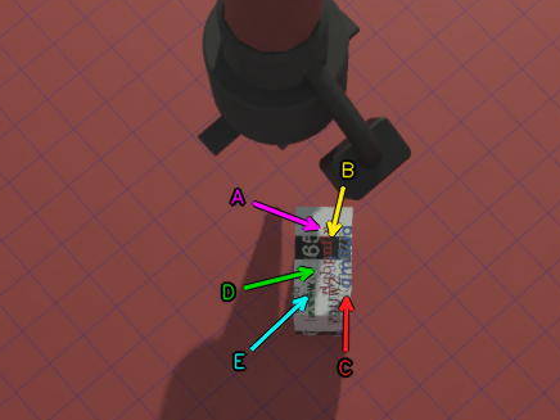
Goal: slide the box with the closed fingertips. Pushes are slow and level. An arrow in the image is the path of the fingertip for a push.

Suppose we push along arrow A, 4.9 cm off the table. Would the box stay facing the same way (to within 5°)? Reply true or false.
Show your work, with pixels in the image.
The push goes from (254, 203) to (316, 227).
In the image, it goes mostly right.
The center of mass is at (322, 273).
The push's line passes above the center of mass.
Pushing right, above the center of mass, turns it clockwise.
Answer: false
